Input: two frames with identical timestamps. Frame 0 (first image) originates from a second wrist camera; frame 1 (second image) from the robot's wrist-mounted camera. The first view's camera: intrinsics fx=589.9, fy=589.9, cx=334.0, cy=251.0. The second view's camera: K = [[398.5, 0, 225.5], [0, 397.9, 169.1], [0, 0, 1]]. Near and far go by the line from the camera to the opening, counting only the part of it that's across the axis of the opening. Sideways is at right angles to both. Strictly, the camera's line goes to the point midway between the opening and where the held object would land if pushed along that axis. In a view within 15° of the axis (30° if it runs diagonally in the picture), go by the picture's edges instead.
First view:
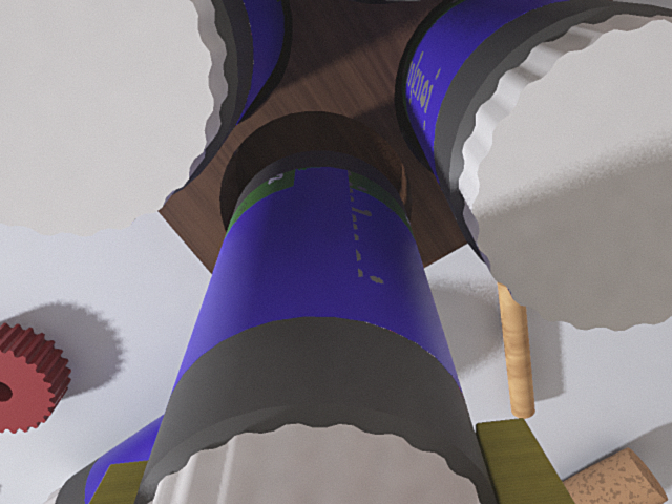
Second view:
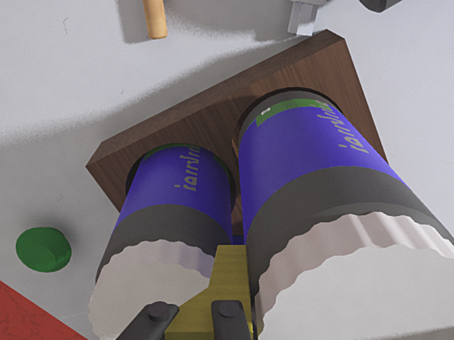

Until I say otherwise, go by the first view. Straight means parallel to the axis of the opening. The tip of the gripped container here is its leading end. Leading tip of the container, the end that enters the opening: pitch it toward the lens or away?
Away
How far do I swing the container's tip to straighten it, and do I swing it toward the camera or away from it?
2°, away from the camera
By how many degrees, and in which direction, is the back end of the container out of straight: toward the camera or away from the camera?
2°, away from the camera
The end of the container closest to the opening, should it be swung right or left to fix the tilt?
It should be swung right.
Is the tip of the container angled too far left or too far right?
Too far left
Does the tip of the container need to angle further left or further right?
Further right
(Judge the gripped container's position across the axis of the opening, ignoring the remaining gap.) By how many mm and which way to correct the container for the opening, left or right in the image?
2.2 mm left
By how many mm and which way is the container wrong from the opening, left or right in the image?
2.2 mm right
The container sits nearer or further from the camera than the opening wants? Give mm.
Further, 4.3 mm.
